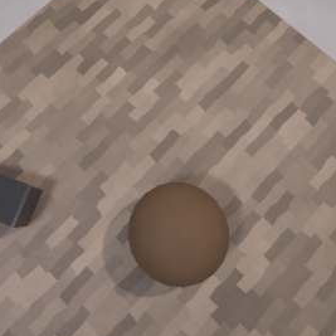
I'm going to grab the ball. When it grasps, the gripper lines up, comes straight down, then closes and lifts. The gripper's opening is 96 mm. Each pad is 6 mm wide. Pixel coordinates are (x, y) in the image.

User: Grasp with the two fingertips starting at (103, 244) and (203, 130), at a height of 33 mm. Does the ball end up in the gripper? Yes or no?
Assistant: No
